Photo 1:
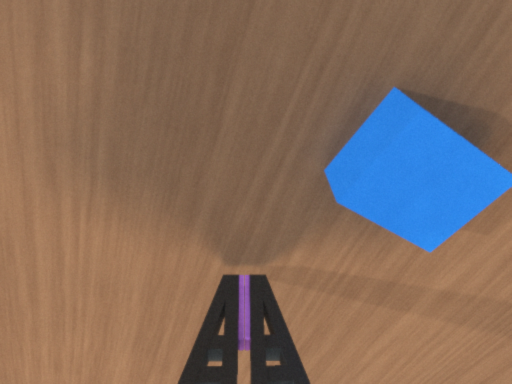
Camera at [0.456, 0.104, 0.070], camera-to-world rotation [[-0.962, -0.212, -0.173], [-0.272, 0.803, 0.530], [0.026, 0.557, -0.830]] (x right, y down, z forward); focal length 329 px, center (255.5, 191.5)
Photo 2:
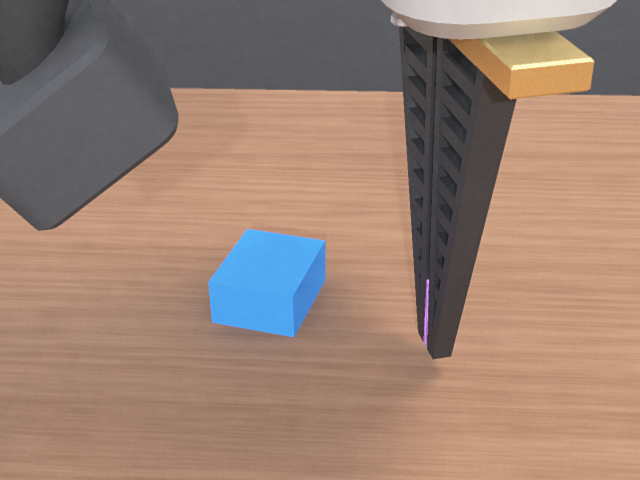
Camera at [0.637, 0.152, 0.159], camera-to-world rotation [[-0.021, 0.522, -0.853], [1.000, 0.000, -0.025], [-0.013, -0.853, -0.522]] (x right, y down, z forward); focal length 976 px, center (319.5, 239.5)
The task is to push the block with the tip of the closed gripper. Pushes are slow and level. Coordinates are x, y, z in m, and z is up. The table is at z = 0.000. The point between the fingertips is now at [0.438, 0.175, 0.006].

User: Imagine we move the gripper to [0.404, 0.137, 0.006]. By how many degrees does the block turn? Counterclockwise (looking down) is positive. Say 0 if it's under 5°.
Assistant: 31
